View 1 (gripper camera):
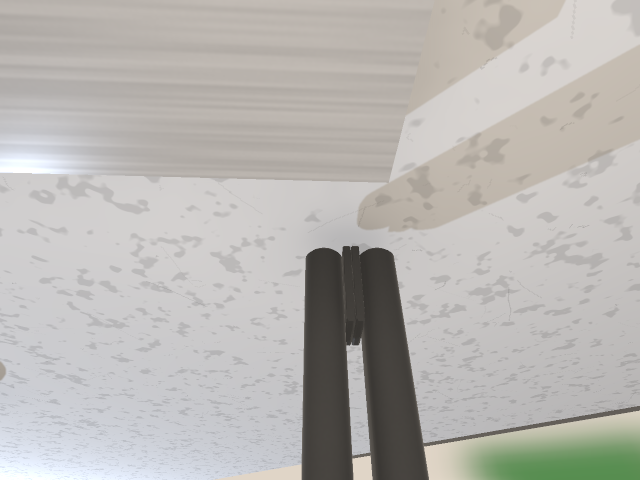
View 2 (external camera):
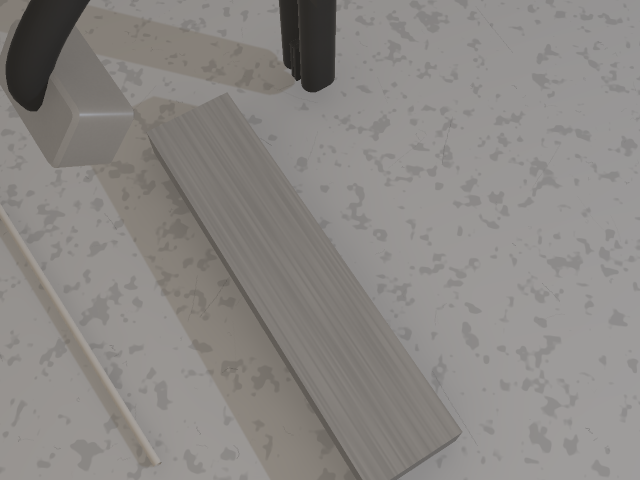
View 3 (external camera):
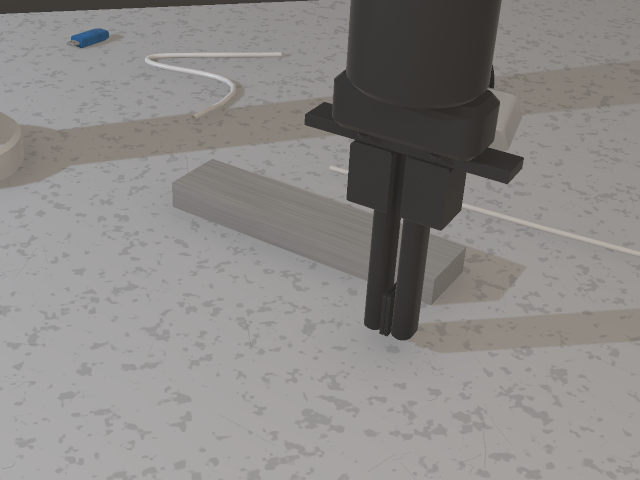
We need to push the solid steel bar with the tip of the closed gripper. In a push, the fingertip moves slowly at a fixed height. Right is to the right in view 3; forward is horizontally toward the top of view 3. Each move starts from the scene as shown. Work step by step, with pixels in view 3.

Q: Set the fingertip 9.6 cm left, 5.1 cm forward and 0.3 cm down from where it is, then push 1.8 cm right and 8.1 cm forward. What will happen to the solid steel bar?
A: Center of mass: [312, 225]
Path: [204, 266] to [246, 194]
Looking along the push, its line passes 4.7 cm left of the center of mass.
Pushing on the left turns it clockwise.
Answer: It slides, and turns clockwise by about 25° (seen from above).

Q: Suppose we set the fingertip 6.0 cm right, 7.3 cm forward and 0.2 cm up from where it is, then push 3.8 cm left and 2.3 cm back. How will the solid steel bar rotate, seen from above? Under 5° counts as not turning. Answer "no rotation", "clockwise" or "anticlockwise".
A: Center of mass: [312, 225]
Path: [490, 249] to [425, 269]
Looking along the push, its line passes 6.9 cm left of the center of mass.
Pushing on the left turns it clockwise.
Answer: clockwise
